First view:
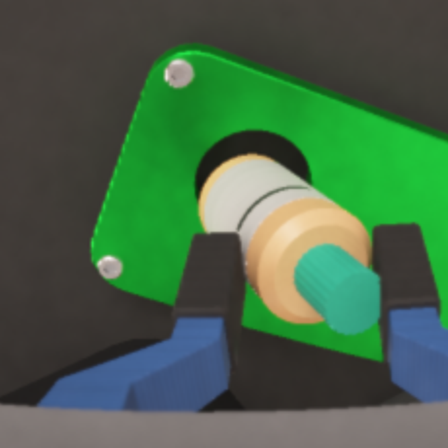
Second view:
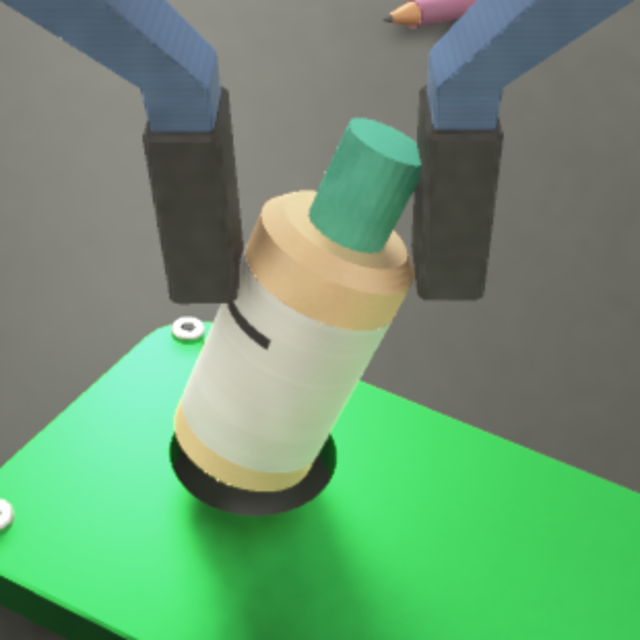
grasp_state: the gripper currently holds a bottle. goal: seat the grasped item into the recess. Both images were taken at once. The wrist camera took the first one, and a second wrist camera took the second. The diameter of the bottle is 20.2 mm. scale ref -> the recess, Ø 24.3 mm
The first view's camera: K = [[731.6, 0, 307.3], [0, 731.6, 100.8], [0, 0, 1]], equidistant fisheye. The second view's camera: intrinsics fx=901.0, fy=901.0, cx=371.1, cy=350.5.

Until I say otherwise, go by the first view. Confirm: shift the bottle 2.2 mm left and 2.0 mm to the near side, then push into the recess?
No. That move goes the wrong way. Tilt the bottle's rear end 17 degrees left and 4 degrees to the far side, pivoting on its leading end. Shift the bottle 2.2 mm right and 2.0 mm to the near side. Then guide it straight in.
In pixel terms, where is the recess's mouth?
(253, 185)
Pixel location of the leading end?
(244, 200)
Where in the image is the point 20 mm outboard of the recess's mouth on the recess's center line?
(260, 230)
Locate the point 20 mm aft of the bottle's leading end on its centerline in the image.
(281, 234)
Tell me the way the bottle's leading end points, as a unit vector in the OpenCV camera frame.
[-0.40, -0.18, 0.90]
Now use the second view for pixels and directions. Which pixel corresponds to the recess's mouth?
(254, 450)
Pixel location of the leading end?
(239, 447)
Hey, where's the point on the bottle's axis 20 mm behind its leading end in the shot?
(292, 339)
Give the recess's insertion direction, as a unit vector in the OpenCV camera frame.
[-0.14, 0.76, 0.63]
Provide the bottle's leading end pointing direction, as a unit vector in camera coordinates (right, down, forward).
[-0.42, 0.76, 0.50]
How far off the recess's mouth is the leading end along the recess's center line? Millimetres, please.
2.6 mm
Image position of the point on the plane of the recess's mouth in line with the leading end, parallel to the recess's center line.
(238, 459)
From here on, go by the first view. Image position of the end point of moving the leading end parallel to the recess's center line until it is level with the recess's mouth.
(244, 195)
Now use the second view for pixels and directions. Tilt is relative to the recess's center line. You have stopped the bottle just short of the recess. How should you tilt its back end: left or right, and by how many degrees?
Left, 17°
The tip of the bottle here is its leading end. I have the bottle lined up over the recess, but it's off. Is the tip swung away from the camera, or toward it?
Toward the camera.
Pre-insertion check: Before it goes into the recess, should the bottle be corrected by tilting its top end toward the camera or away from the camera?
Its top end should be tilted 5° toward the camera.
